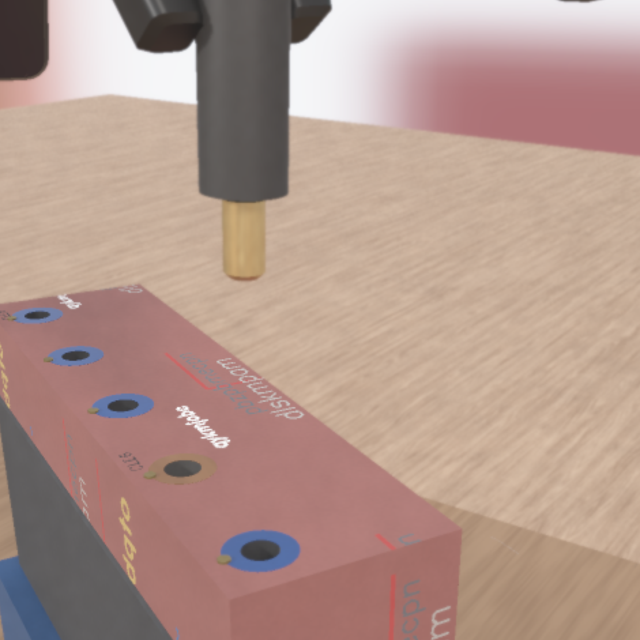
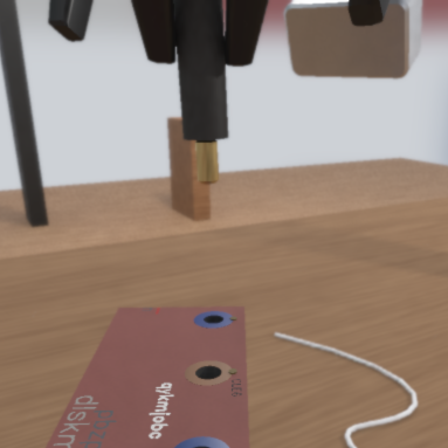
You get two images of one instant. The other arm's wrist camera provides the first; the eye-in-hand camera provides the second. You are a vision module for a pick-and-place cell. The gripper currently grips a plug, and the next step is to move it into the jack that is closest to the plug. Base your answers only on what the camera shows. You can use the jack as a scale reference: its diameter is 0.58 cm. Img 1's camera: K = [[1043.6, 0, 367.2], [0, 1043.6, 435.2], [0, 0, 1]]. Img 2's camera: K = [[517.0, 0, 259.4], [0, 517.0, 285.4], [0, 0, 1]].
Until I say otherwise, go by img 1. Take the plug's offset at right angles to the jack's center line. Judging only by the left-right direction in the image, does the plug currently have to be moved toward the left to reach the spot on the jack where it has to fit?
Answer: No
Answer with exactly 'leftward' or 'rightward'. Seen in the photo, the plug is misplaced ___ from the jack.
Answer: leftward
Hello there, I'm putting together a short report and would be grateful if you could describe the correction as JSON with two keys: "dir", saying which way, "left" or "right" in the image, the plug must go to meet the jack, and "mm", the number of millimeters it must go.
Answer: {"dir": "right", "mm": 1.1}
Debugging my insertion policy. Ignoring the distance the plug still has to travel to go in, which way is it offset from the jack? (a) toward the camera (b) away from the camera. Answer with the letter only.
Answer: b
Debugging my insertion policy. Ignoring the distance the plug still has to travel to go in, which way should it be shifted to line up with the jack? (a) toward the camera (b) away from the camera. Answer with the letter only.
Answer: a
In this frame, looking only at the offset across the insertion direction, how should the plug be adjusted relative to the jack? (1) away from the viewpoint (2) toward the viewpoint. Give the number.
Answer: 2
